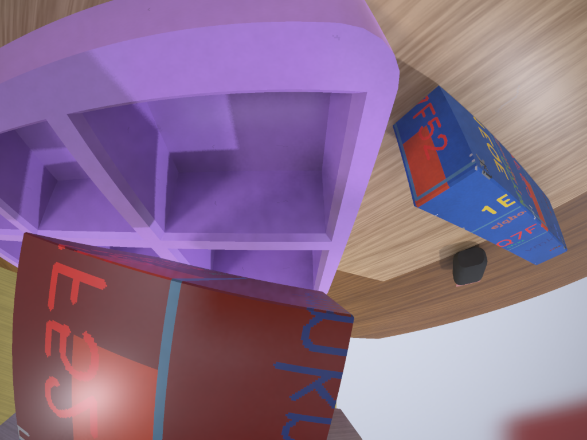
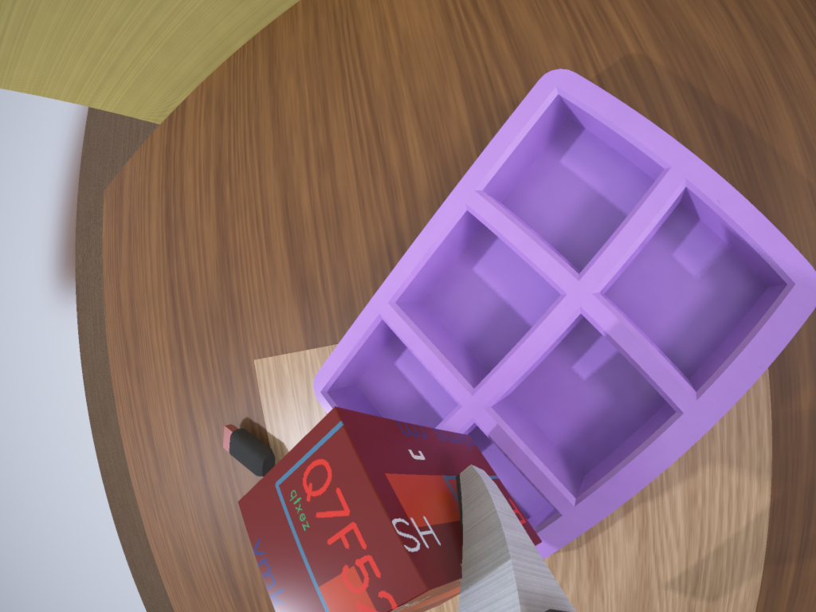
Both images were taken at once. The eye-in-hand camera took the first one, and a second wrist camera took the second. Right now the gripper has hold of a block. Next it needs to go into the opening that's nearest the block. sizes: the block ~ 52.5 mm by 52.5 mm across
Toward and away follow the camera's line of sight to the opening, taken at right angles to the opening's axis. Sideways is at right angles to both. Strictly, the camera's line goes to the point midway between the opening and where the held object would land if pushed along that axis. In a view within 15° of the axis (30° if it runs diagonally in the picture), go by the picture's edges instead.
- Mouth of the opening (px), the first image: (224, 190)
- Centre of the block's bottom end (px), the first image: (206, 273)
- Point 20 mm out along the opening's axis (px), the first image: (214, 269)
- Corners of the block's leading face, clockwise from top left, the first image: (24, 231), (156, 256), (323, 291), (354, 315)
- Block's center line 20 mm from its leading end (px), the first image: (191, 363)
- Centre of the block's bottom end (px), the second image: (455, 523)
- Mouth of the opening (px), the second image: (472, 503)
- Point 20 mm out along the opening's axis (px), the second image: (453, 523)
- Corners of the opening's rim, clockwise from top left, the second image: (400, 489), (472, 423), (556, 514), (471, 570)
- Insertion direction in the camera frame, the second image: [0.52, -0.01, 0.86]
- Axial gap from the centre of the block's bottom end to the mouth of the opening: 21 mm
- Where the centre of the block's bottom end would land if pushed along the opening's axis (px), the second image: (475, 502)
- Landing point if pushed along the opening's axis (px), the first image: (218, 189)
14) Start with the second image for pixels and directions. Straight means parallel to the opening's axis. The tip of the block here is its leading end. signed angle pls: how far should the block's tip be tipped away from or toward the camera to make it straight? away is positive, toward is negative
-13°
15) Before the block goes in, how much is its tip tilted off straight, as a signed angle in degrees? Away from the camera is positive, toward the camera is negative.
+13°
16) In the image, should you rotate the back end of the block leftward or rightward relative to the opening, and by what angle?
Rightward, 17°
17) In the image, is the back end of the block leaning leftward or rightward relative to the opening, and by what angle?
Leftward, 17°
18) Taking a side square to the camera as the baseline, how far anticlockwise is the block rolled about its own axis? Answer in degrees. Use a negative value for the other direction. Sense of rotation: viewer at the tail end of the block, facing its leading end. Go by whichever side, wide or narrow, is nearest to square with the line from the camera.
23
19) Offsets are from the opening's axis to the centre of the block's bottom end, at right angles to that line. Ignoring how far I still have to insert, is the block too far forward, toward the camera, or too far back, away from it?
It's too far forward.
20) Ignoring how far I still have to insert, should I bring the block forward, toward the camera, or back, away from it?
I should bring it back.
